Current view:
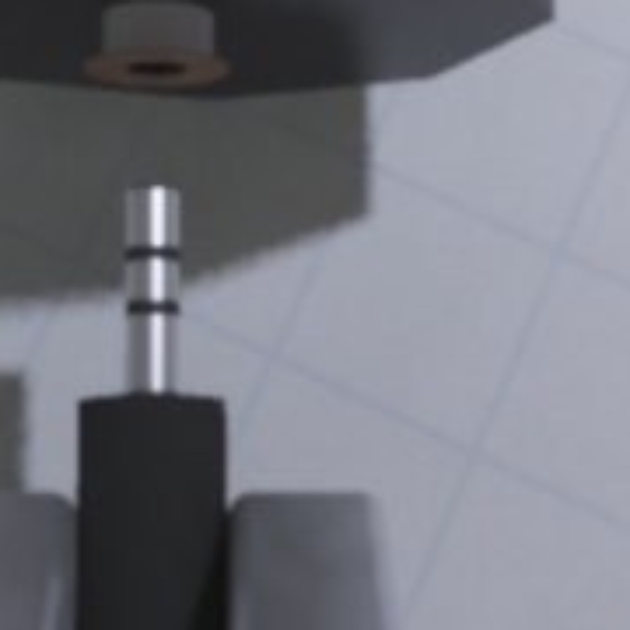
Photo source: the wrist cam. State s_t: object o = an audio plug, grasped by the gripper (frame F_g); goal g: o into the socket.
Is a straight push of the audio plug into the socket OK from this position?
Yes. It's lined up and straight, so guide it straight in.

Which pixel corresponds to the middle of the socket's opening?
(156,68)

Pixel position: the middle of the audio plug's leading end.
(152,185)

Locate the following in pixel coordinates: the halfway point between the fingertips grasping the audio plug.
(153,622)

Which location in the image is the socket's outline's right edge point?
(187,68)

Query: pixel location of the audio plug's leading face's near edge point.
(152,182)

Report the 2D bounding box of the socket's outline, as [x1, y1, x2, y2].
[125, 60, 187, 75]

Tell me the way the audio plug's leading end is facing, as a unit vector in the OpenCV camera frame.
[-0.01, -0.94, 0.33]

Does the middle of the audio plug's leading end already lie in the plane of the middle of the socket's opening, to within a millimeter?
no

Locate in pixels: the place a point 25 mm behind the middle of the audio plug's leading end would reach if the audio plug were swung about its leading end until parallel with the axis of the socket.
(148,580)

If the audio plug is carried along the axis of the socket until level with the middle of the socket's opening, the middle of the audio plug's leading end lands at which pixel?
(153,68)
